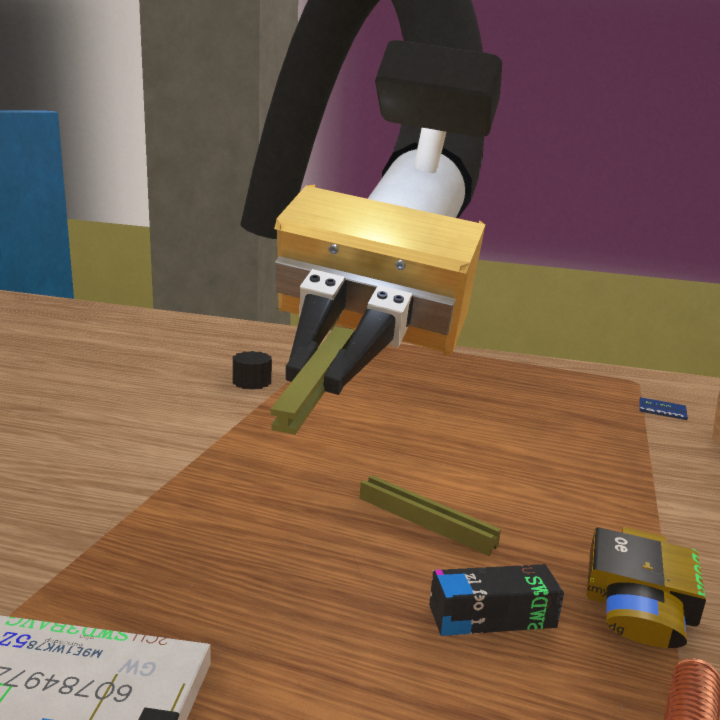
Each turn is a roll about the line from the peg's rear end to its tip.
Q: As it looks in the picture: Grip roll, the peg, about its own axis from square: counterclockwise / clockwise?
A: Counterclockwise
